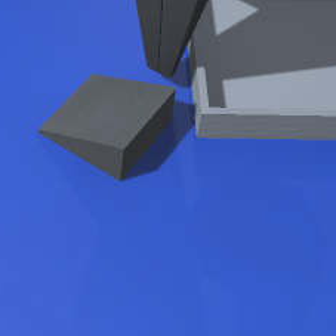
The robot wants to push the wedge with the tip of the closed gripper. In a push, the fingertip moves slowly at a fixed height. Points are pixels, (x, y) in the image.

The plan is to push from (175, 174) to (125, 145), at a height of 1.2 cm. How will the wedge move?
It slides, and turns clockwise by about 15° (seen from above).
